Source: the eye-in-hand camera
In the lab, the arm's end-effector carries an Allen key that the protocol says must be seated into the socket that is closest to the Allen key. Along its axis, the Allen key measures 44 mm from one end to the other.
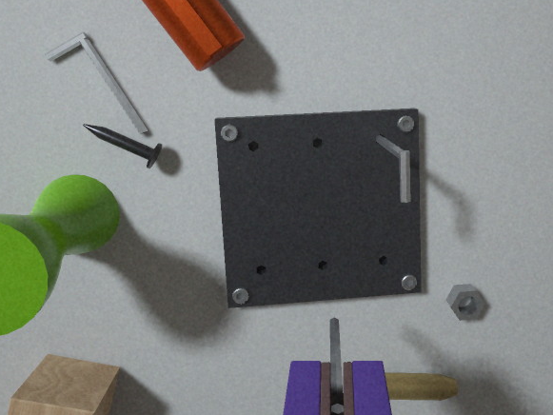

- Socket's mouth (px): (323, 265)
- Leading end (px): (334, 321)
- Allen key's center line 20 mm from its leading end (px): (335, 359)
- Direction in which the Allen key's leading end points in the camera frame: [0.00, -0.13, 0.99]
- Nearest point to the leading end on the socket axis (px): (332, 312)
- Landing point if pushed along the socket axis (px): (324, 273)
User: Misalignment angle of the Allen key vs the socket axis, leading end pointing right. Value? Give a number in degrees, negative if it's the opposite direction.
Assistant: 5
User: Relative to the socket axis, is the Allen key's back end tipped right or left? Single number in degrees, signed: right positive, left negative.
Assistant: -5
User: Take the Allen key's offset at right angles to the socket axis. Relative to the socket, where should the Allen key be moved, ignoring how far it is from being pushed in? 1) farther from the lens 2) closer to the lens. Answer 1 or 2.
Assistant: 2
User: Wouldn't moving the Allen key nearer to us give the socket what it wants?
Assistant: Yes
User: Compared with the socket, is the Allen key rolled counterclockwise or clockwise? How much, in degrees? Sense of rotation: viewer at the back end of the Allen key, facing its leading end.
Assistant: Hard to tell from this view: somewhere between 17° clockwise and 12° counterclockwise. I'd look again from closer, or from another side.
